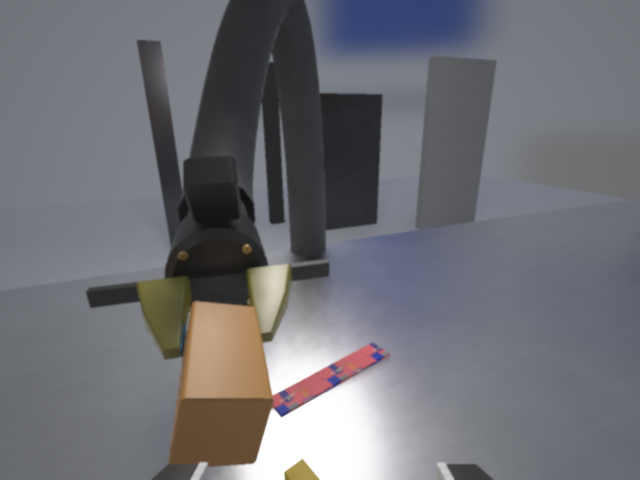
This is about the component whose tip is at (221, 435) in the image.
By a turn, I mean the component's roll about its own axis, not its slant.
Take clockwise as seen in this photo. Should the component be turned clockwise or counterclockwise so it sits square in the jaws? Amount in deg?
16 degrees counterclockwise
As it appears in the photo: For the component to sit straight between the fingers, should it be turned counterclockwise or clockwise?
Counterclockwise
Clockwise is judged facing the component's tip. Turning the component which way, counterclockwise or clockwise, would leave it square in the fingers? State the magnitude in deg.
16 degrees counterclockwise
